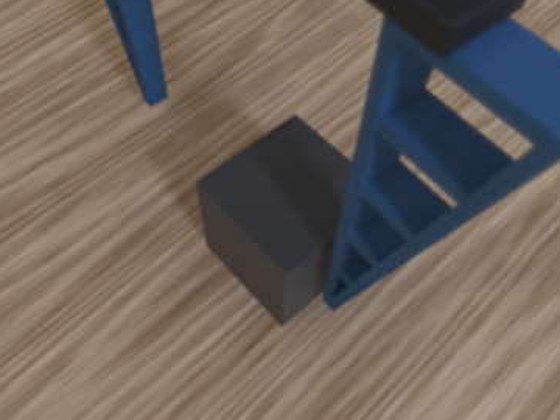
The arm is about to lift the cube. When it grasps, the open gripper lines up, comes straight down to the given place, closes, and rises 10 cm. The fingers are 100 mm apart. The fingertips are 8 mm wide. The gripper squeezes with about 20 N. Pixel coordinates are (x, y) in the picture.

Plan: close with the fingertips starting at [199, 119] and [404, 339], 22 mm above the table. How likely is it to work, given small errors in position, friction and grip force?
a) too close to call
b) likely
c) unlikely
b
